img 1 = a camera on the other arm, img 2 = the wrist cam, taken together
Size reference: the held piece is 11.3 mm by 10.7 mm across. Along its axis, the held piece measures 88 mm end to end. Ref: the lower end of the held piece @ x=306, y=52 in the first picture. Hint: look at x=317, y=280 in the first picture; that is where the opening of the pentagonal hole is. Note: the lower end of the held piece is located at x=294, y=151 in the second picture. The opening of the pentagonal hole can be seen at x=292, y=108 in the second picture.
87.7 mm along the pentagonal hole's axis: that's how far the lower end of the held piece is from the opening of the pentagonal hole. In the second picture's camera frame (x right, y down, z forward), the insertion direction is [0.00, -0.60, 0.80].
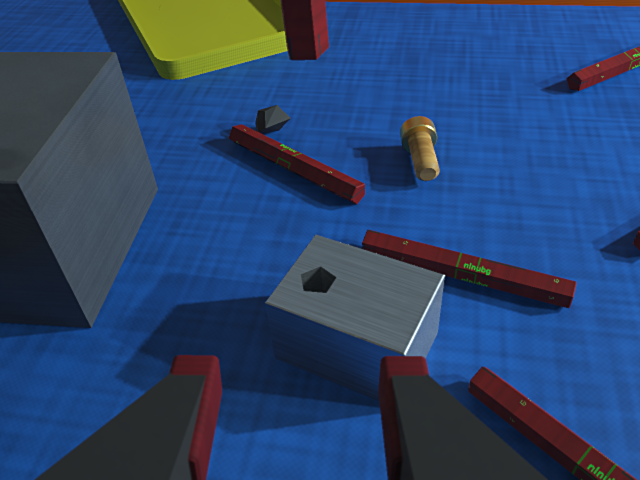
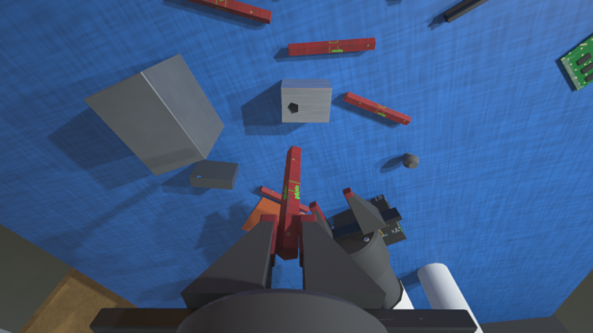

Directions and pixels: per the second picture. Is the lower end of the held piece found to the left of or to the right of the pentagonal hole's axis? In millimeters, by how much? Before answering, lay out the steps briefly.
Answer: Tip at x=294, y=151, pentagonal hole at x=292, y=108
Gap along the axis ≈ 87.7 mm
Pushed straight in, it lands at x=295, y=107
Its miss has a component of 2.2 px right
Scale that way ≈ 0.93 px/mm
Offset = 2.2 / 0.93 = 2.4 mm
Final answer: 2.4 mm right
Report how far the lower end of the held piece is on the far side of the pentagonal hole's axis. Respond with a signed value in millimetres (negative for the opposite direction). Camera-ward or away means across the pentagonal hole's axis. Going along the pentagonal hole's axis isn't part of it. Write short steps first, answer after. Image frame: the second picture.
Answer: The second picture: tip at x=294, y=151, pentagonal hole at x=292, y=108
The first picture: tip at x=306, y=52, pentagonal hole at x=317, y=280
Let g be the gap along the axis, d the offset away from the second picture's camera, and s the offset to the right in the second picture
s ≈ 2.3 mm
In the second picture it looks 31.7 mm out along the axis: 0.37 g + 0.93 d - 0.01 s = 31.7
In the first picture it looks 58.9 mm out along the axis: 0.68 g - 0.62 d - 0.4 s = 58.9
Solving: g = 87.4 mm, d = -0.7 mm
Final answer: -0.7
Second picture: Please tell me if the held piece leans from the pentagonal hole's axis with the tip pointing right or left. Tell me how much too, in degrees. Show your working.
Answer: Tip at x=294, y=151
50 mm back along its center line: x=291, y=196
If it were straight, that would be at x=294, y=196
The difference has a component of 2.8 px left
At about 1.7 px/mm, that's 2.8 / 1.7 = 1.6 mm
Its rear end leans asin(1.6 / 50) = 2° that way, so its tip points right
Final answer: 2° right
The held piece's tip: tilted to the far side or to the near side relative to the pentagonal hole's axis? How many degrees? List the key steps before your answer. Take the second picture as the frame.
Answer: If it were straight, the held piece would be seen about 32° from end-on
It's seen about 33° from end-on
Its rear end leans 33 - 32 = 1° to the far side, so its tip points to the near side
Final answer: 1° to the near side
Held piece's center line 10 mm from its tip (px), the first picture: x=302, y=14
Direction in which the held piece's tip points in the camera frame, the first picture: [0.09, 0.73, 0.68]
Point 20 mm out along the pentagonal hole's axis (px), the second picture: x=292, y=116
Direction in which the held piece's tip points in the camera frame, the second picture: [0.04, -0.60, 0.80]
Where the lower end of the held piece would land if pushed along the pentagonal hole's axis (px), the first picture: x=324, y=280
